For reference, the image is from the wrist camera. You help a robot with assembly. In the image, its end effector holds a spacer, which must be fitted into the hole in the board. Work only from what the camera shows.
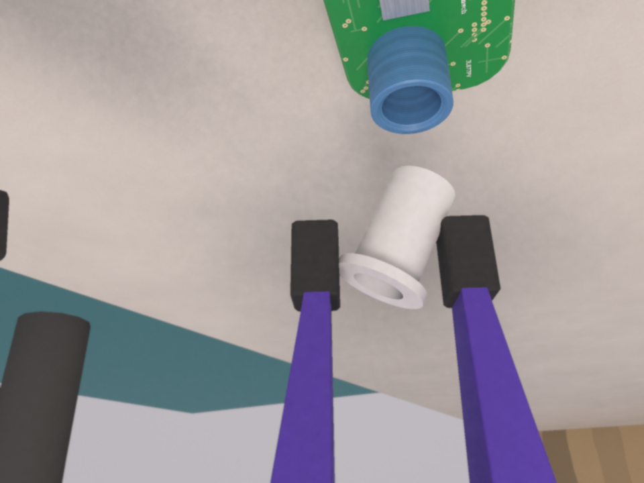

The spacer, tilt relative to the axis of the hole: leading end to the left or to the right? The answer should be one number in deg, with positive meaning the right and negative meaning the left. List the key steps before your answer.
Leading end at (423, 185)
20 mm back along its center line: (384, 271)
If it were straight, that would be at (433, 278)
The difference has a component of 48.2 px to the left
At about 5.4 px/mm, that's 48.2 / 5.4 = 8.9 mm
Its back end leans asin(8.9 / 20) = 26° that way, so its leading end points to the right
=> 26

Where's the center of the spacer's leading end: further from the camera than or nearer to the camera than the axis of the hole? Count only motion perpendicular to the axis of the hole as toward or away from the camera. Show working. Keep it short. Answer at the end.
Leading end at (423, 185), hole at (411, 109)
Gap along the axis ≈ 22.6 mm
Pushed straight in, it lands at (414, 97)
Its miss has a component of 11.6 px nearer to the camera
Scale that way ≈ 2.92 px/mm
Offset = 11.6 / 2.92 = 4.0 mm
=> Nearer

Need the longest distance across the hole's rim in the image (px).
60

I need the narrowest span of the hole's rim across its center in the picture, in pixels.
38

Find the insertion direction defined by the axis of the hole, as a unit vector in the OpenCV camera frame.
[-0.01, -0.90, 0.44]

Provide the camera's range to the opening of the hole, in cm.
12.5 cm
